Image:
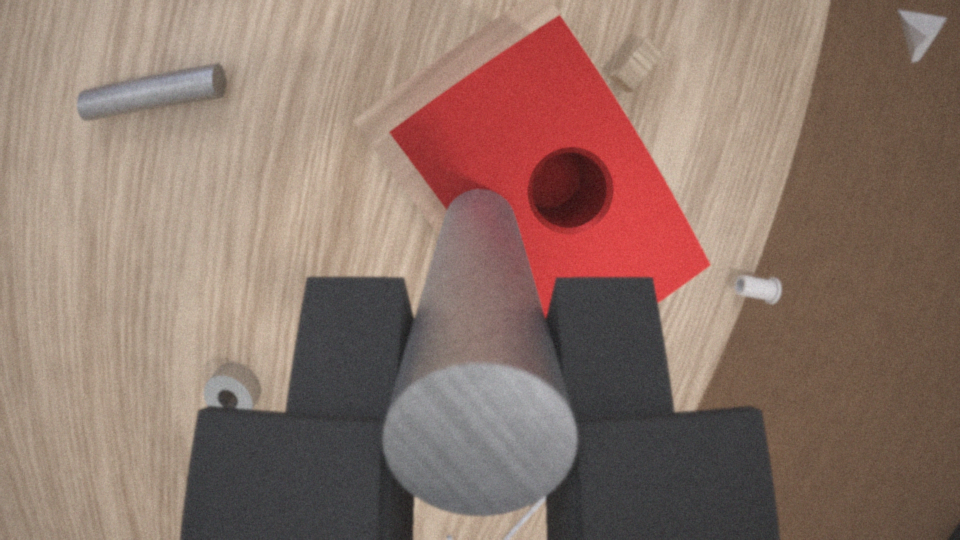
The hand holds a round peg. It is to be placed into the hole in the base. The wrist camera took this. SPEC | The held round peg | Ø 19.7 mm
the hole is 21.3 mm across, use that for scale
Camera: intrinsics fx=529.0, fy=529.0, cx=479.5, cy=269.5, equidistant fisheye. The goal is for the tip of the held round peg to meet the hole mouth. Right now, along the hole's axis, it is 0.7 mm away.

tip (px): (479, 225)
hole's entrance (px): (571, 191)
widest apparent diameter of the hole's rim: 77 px
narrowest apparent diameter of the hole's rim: 74 px
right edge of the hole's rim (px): (608, 191)
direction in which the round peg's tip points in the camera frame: [0.00, -0.31, 0.95]
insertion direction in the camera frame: [-0.06, -0.29, 0.95]
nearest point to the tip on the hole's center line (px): (571, 191)
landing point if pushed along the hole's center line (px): (479, 224)

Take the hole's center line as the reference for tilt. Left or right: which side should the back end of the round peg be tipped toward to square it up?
Right

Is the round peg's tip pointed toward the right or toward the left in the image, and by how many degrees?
Toward the right, 3°

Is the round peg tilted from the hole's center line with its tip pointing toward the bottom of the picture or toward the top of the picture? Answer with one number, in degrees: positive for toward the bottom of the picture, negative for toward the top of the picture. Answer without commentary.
-1

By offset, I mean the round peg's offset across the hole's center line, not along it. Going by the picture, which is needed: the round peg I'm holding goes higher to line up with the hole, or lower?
higher

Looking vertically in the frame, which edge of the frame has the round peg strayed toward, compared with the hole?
The bottom edge
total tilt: 3°
